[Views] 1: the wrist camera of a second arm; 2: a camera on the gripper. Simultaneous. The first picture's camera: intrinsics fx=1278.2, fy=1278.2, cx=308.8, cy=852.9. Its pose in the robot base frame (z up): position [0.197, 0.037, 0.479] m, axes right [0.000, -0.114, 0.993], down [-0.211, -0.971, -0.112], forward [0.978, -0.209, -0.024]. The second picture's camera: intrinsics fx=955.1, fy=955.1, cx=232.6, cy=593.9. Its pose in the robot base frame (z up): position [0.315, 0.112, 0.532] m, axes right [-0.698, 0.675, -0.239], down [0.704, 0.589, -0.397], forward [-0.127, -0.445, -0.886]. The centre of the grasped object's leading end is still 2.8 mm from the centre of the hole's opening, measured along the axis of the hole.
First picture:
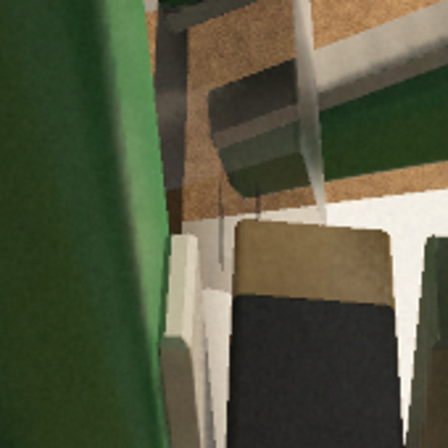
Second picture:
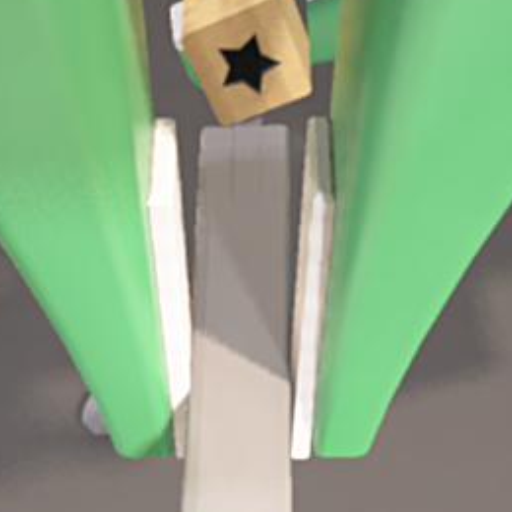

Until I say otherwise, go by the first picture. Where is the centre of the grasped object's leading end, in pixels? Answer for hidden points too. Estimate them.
x=240, y=280

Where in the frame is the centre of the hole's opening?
x=307, y=292

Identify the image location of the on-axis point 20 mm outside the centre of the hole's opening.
x=305, y=98

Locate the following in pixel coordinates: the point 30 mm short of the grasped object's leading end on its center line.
x=236, y=27

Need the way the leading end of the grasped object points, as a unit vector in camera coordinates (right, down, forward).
[0.04, 0.84, -0.54]

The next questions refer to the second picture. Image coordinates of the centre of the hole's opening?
x=247, y=65

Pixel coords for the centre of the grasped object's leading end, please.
x=248, y=134

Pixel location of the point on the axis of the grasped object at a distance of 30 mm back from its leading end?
x=241, y=427

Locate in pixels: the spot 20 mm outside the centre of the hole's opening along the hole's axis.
x=246, y=238

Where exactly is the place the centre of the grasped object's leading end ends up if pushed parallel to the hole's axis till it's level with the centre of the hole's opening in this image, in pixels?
x=248, y=112

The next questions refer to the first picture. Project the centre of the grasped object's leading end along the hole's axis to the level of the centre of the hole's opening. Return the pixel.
x=239, y=310

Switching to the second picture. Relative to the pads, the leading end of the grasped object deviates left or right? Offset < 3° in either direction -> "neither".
neither

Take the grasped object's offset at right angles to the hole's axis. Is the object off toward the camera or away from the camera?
away from the camera

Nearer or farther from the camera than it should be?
farther

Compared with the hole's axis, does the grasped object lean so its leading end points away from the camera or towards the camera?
Towards

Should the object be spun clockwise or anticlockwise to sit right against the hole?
anticlockwise

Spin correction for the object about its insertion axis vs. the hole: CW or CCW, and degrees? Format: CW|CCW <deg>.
CCW 20.8

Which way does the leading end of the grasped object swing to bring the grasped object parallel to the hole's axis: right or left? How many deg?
Left, 0.7°
